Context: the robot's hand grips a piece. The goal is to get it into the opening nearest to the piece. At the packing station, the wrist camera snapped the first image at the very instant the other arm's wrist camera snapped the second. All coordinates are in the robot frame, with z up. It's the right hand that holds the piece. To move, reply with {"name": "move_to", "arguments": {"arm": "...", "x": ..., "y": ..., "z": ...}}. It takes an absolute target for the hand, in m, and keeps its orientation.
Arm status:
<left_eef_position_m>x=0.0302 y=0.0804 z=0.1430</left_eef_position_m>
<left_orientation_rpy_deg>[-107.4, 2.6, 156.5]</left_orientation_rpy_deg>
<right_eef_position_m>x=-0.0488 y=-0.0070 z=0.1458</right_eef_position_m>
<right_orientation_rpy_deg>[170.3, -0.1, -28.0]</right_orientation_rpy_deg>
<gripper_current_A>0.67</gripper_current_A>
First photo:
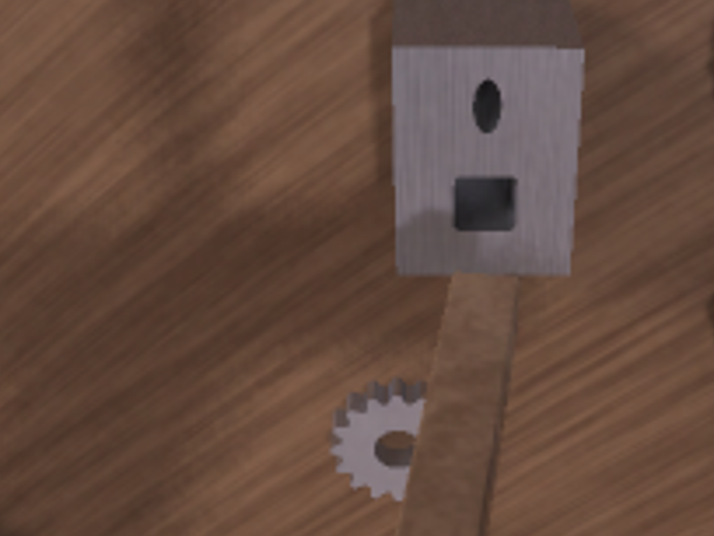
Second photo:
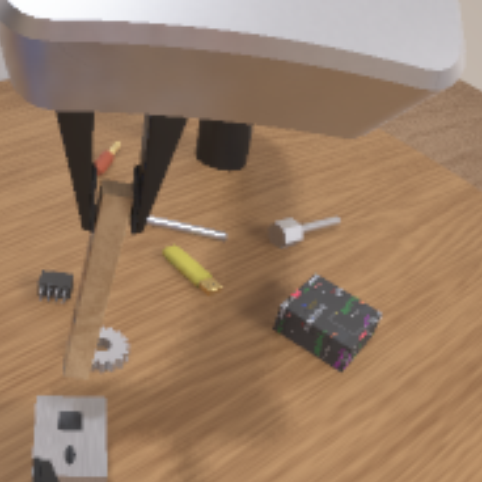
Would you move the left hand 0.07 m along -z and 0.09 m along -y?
{"name": "move_to", "arguments": {"arm": "left", "x": 0.0302, "y": -0.0096, "z": 0.0730}}

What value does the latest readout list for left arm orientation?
[-107.4, 2.6, 156.5]
